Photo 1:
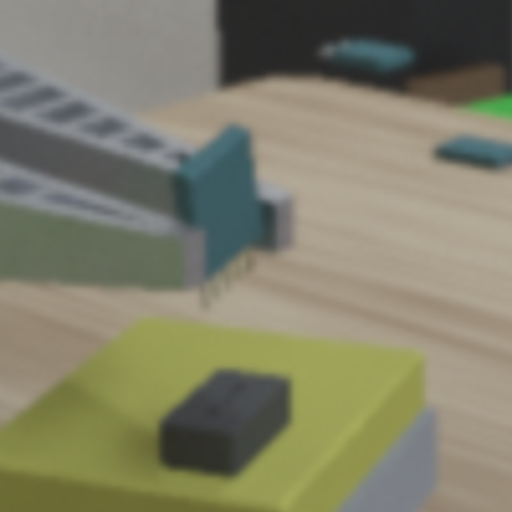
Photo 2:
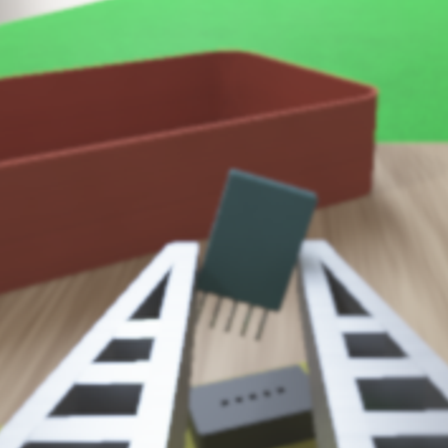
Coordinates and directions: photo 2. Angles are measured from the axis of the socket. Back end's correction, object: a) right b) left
b
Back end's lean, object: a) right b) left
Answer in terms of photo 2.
a
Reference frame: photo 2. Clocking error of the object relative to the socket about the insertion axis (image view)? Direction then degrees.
CW 17 deg
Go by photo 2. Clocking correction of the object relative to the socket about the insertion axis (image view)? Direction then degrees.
CCW 17 deg
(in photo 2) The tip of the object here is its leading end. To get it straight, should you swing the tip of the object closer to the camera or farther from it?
farther
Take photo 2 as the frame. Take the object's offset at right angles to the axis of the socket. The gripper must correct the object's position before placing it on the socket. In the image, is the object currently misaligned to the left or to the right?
To the left
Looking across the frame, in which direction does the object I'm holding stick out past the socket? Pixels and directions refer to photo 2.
To the left.
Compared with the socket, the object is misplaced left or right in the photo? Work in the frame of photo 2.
Left
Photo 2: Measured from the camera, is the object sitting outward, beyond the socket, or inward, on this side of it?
Inward
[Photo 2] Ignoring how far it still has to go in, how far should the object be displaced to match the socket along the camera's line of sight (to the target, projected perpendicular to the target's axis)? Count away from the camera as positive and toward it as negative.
+2.4 mm
